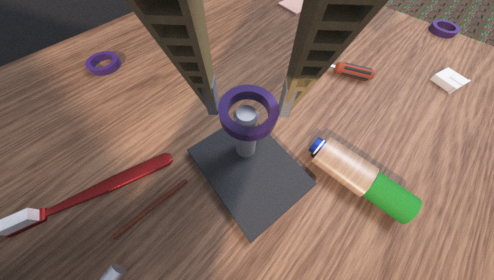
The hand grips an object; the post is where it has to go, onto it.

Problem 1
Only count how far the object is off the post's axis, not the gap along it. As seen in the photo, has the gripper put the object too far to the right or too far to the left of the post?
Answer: It has put it too far to the right.
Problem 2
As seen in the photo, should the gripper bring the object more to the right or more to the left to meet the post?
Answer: It should bring it more to the left.
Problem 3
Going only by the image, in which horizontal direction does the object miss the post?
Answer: Rightward
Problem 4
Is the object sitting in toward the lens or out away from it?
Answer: in
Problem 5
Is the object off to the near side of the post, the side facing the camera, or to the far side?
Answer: near
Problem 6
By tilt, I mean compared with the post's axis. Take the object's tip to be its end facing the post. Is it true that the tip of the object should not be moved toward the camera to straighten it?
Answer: No
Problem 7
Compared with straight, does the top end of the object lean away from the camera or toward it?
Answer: toward
